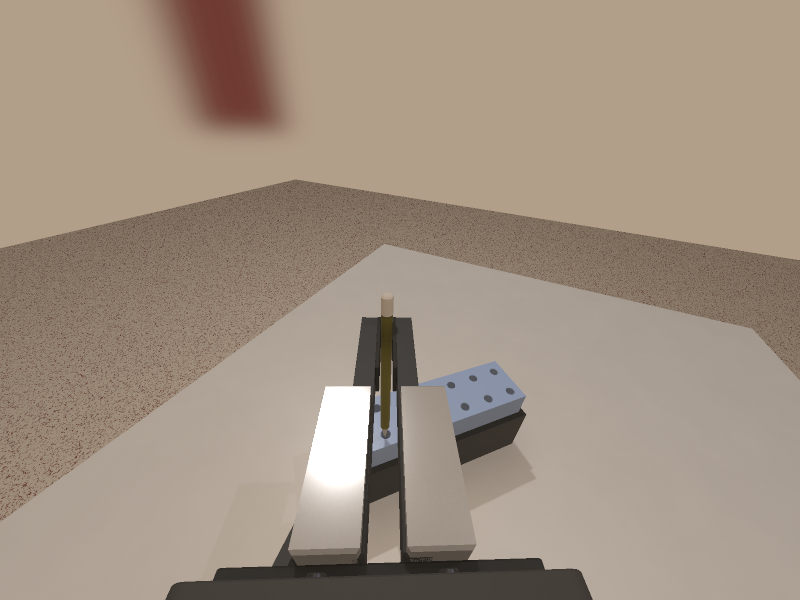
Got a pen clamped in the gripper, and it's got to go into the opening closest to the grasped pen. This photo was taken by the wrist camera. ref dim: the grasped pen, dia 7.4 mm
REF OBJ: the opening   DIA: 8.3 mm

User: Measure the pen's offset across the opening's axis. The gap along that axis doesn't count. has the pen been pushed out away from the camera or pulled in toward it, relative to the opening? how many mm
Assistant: pulled in toward the camera, 3.4 mm
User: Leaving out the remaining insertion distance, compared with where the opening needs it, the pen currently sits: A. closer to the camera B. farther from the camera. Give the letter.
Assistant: A
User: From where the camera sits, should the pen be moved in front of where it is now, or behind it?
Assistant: behind
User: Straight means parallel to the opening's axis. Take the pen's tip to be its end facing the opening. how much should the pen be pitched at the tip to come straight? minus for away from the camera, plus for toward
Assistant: -2°
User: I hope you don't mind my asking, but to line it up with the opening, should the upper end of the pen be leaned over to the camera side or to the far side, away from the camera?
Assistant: Camera side
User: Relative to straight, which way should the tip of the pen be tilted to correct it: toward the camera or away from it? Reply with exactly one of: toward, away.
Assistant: away
